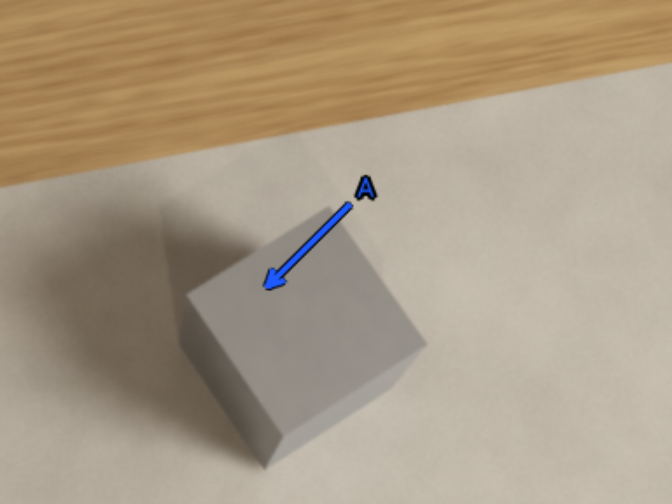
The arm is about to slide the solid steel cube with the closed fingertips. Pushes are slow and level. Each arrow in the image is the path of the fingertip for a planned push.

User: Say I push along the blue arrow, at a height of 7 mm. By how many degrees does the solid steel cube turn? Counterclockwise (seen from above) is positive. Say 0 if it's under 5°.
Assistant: 27
